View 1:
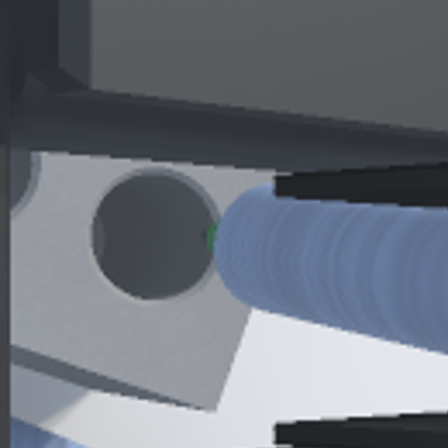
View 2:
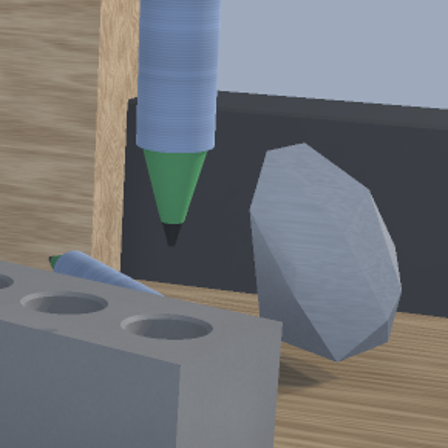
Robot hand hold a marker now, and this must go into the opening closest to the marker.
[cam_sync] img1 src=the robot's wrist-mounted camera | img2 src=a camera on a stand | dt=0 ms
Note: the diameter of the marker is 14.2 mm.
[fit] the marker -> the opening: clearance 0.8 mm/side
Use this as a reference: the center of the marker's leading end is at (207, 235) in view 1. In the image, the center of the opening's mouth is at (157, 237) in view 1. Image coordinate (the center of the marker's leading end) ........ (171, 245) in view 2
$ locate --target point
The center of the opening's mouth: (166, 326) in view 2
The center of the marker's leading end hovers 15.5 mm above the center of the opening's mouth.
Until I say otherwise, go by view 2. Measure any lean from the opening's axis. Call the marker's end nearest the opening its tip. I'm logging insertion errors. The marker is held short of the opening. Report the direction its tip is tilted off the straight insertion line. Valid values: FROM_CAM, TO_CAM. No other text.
FROM_CAM
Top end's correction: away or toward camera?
away
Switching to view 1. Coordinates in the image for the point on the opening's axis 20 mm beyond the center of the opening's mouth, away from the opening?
(221, 236)
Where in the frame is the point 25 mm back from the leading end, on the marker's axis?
(300, 251)
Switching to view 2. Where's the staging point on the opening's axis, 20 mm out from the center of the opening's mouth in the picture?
(172, 222)
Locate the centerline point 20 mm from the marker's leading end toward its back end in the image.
(175, 139)
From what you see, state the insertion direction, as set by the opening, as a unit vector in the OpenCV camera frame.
[-0.05, 0.97, 0.25]
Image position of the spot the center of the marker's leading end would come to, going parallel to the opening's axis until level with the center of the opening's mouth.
(167, 326)
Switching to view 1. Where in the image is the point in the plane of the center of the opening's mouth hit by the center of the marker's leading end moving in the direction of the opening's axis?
(157, 236)
